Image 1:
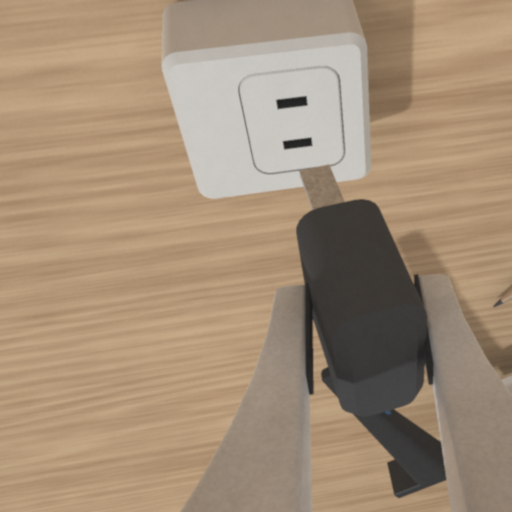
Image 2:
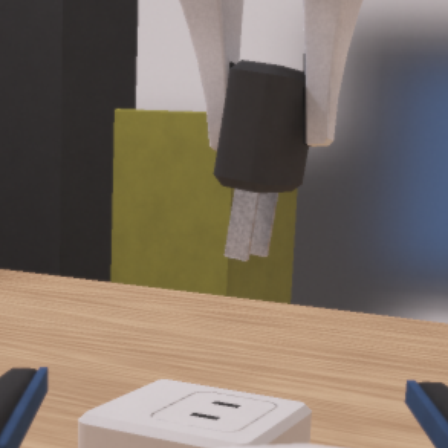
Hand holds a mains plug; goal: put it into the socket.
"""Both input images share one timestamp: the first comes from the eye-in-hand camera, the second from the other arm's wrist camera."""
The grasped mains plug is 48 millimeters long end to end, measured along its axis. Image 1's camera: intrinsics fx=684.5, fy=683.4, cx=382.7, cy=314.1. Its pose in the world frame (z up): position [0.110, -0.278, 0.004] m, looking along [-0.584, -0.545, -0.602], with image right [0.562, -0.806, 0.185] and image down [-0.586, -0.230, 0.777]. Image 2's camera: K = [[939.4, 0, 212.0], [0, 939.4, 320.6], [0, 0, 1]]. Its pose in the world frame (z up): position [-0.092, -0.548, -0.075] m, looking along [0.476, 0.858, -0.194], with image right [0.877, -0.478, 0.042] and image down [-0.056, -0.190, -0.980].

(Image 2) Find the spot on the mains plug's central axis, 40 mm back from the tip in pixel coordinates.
[272, 101]

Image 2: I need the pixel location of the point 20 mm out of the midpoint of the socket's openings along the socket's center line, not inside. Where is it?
[219, 334]

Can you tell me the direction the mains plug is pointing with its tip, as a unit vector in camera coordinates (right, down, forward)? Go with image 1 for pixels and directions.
[-0.30, -0.74, 0.60]

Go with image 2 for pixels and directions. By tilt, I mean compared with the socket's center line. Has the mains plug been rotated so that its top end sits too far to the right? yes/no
yes

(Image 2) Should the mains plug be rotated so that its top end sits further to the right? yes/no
no

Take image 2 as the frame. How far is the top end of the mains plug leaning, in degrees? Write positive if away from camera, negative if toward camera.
-1.8°

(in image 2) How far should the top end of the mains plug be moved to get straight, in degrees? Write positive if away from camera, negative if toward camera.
+1.8°

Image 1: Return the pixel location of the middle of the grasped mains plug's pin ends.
[317, 192]

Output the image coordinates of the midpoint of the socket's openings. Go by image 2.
[215, 410]

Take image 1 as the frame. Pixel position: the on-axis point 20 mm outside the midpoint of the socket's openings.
[303, 174]

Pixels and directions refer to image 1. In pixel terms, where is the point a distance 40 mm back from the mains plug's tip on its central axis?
[371, 337]

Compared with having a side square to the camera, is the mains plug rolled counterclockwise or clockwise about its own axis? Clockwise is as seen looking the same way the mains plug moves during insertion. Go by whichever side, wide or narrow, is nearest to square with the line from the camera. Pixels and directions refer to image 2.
clockwise

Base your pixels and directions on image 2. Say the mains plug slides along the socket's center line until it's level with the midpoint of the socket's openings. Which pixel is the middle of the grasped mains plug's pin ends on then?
[239, 401]

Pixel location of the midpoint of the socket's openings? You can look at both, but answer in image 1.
[294, 123]

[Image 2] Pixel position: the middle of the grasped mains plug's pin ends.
[246, 256]

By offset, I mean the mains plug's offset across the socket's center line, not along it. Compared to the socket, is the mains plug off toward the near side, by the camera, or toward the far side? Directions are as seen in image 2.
Toward the far side, 9.2 mm.

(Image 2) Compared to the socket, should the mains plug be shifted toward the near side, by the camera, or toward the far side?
Toward the near side, 9.2 mm.

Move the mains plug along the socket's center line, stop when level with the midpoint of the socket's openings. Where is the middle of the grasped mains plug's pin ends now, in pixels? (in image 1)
[296, 86]

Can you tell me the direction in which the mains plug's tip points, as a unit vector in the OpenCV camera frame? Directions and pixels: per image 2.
[-0.15, 0.96, 0.23]

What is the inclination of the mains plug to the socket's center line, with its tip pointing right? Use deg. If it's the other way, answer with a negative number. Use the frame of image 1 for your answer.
-6.7

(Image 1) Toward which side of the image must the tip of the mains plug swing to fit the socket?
Right
